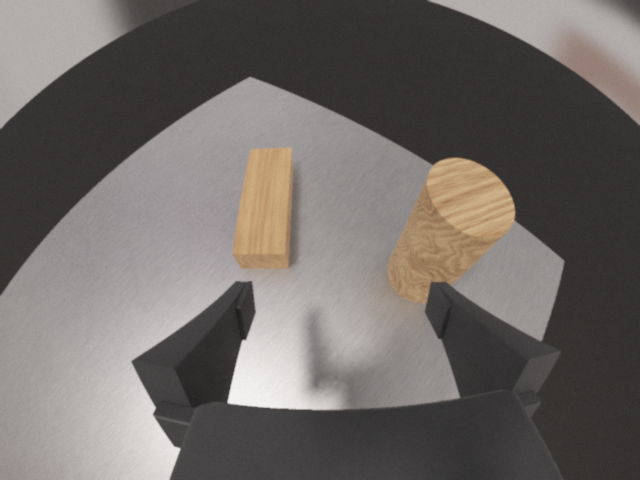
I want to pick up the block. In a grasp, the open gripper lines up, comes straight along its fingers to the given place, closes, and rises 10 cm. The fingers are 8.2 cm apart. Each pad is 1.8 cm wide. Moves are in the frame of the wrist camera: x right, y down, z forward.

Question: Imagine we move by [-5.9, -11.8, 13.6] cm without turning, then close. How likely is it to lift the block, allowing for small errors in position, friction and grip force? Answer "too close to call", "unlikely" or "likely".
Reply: too close to call
